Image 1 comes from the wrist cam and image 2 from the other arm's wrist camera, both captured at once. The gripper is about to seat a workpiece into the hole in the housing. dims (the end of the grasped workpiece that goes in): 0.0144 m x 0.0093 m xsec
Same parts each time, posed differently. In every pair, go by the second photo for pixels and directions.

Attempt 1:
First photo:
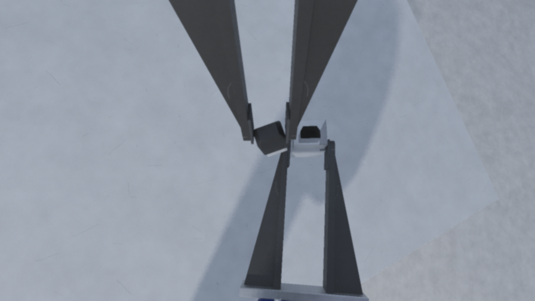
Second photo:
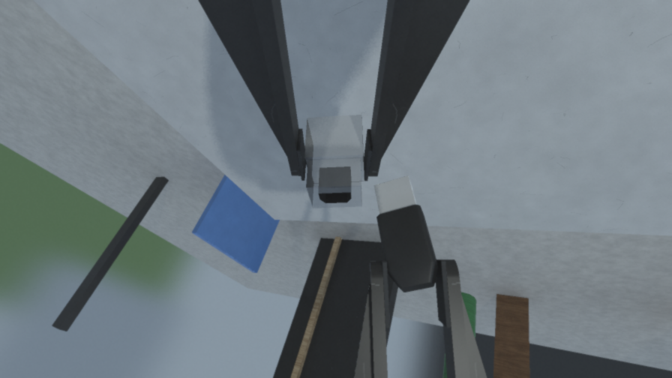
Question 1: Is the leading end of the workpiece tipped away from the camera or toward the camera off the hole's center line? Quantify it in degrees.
0 deg

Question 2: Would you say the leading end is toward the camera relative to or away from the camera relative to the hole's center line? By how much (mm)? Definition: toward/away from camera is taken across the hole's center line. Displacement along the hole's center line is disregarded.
Toward, 11.3 mm

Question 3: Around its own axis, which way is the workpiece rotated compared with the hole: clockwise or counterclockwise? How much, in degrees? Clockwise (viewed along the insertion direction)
Counterclockwise, 17 deg
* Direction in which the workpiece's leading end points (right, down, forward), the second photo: [-0.10, -0.85, 0.52]

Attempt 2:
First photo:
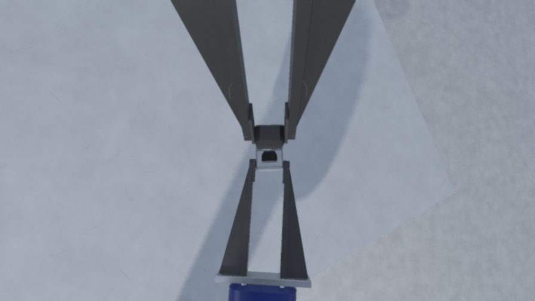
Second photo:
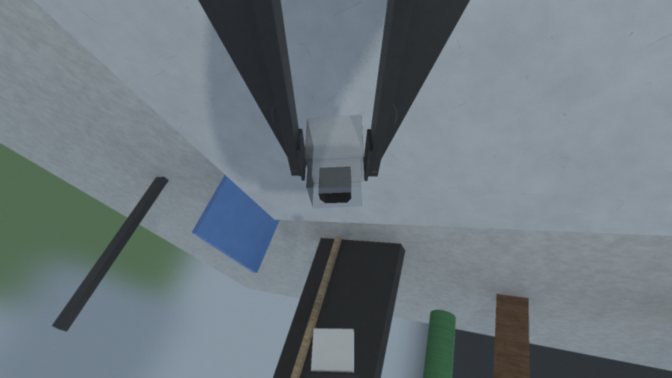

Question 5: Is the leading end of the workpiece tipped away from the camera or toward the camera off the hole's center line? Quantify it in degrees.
Away, 3 deg

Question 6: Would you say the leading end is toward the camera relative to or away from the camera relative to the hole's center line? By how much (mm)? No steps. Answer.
Away, 1.8 mm

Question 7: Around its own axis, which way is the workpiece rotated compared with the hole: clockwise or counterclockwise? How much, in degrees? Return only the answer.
Clockwise, 1 deg
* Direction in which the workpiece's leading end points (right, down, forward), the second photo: [0.03, -0.83, 0.56]

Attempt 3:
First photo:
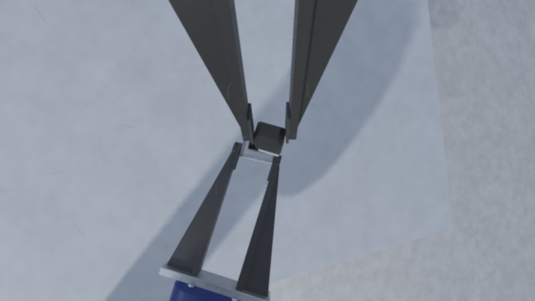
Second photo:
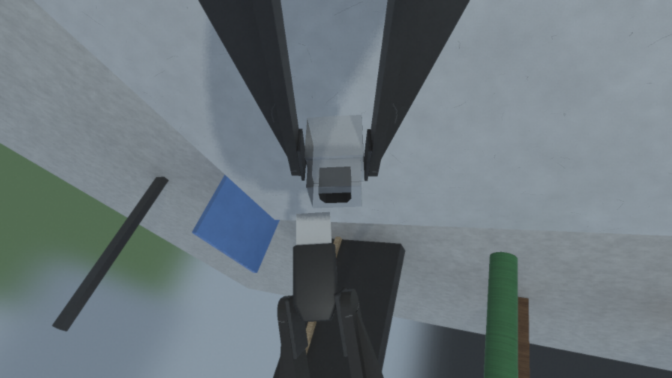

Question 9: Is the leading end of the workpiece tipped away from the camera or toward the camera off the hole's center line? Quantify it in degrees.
Toward, 6 deg

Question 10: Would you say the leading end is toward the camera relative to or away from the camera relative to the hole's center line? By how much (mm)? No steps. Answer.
Toward, 0.4 mm

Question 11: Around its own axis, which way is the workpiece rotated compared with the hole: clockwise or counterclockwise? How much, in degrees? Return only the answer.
Clockwise, 5 deg
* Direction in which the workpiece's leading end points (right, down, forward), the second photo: [-0.06, -0.91, 0.42]

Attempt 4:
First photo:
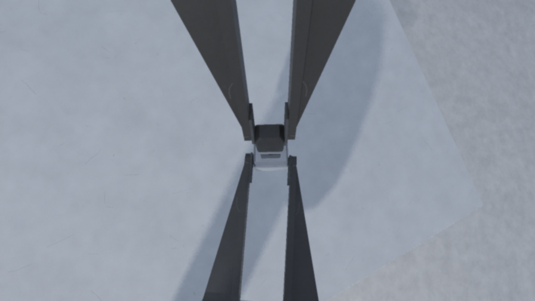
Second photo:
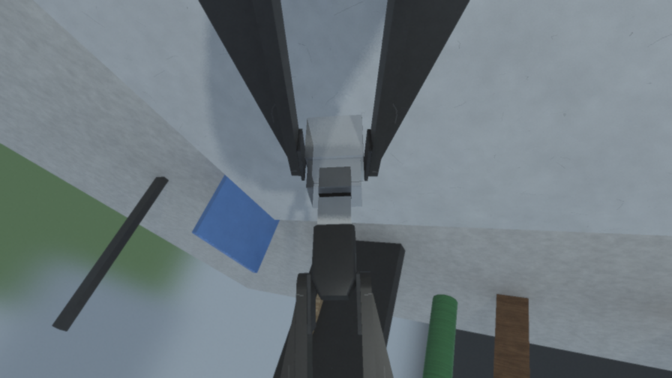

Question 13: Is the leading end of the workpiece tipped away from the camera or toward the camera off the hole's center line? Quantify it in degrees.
0 deg

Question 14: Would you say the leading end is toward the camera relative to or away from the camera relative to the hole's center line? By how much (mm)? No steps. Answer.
0.0 mm

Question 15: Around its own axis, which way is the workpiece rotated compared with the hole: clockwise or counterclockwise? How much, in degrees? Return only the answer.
0 deg
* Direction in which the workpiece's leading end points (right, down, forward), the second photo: [0.01, -0.86, 0.52]
